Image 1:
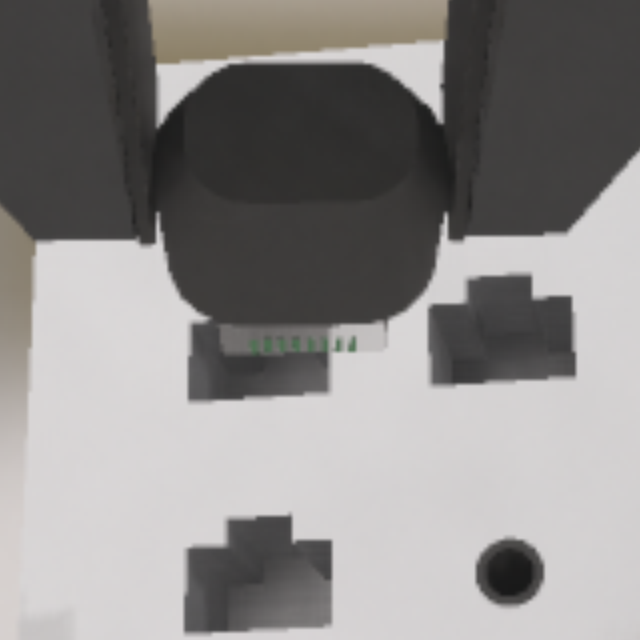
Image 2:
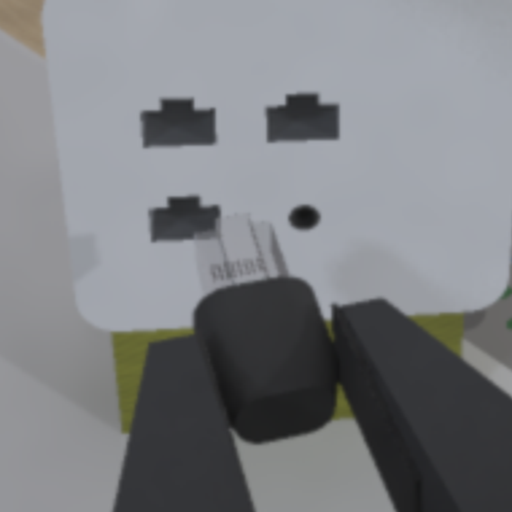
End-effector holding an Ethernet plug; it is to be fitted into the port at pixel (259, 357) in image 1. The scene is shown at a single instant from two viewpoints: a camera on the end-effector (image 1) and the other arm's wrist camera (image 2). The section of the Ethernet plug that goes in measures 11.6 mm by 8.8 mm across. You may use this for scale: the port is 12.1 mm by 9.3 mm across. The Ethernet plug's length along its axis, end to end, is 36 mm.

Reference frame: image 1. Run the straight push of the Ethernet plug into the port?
No. Tilt the Ethernet plug's rear end 11.1° left and 2.6° up in the image, pivoting on its leading end. Move the Ethernet plug 0.9 cm left and 0.5 cm up in the image. Then slide it straight in.
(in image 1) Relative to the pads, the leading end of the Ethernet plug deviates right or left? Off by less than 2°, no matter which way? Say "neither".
neither
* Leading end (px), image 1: [303, 309]
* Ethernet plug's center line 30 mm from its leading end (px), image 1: [301, 165]
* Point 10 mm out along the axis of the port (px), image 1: [232, 318]
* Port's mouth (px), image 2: [178, 128]
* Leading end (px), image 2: [233, 242]
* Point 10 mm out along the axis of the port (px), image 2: [176, 162]
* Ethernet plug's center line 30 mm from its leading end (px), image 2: [276, 385]
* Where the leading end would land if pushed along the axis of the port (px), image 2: [232, 151]
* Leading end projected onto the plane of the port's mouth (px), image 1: [361, 407]
